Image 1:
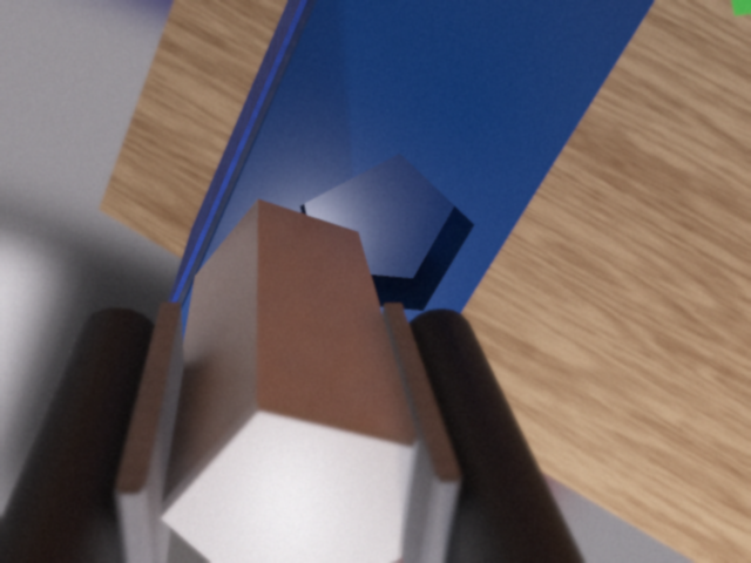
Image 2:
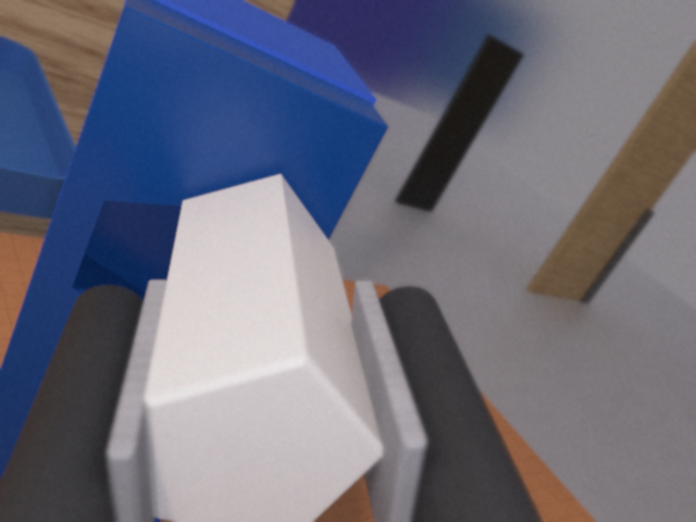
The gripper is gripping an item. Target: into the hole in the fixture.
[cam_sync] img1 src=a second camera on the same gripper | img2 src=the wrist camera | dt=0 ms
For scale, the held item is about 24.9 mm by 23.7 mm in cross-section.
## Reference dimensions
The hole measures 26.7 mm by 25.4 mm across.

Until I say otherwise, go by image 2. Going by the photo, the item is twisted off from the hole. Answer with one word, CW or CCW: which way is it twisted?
CCW

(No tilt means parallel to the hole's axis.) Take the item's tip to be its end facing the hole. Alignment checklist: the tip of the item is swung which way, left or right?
right

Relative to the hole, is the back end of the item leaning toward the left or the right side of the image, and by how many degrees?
Toward the left side, 2 degrees

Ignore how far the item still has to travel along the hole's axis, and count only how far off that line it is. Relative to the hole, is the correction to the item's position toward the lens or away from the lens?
Away from the lens
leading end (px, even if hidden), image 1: (284, 275)
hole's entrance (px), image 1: (384, 241)
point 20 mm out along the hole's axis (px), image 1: (401, 306)
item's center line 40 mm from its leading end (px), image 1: (295, 456)
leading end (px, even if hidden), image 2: (252, 244)
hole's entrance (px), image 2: (158, 268)
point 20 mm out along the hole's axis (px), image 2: (148, 340)
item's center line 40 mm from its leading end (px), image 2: (257, 410)
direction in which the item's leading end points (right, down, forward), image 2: [-0.14, -0.47, 0.87]
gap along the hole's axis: 1.9 mm
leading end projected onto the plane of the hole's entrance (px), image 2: (251, 239)
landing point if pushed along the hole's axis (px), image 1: (284, 269)

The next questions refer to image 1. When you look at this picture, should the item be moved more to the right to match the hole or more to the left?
right

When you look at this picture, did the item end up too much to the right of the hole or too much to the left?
left

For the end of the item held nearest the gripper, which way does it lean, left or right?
right

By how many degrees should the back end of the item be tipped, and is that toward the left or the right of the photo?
2°, toward the left.

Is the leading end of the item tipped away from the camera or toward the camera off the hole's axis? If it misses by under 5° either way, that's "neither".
neither

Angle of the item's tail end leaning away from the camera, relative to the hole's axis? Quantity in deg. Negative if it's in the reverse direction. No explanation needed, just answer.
1
